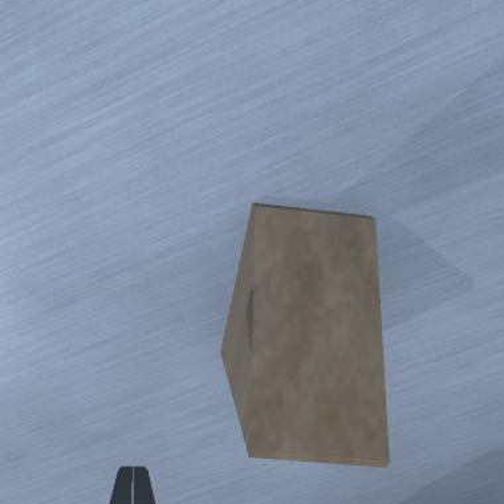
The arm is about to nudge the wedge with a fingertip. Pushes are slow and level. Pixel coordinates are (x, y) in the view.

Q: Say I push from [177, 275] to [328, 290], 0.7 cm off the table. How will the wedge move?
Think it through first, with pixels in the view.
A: In the view, it goes mostly right.
The center of mass is at [300, 335]. Projected to the push's height, it's at [292, 321].
The push's line passes above the center of mass.
Pushing right, above the center of mass, turns it clockwise.
Answer: It slides, and turns clockwise by about 45° (seen from above).
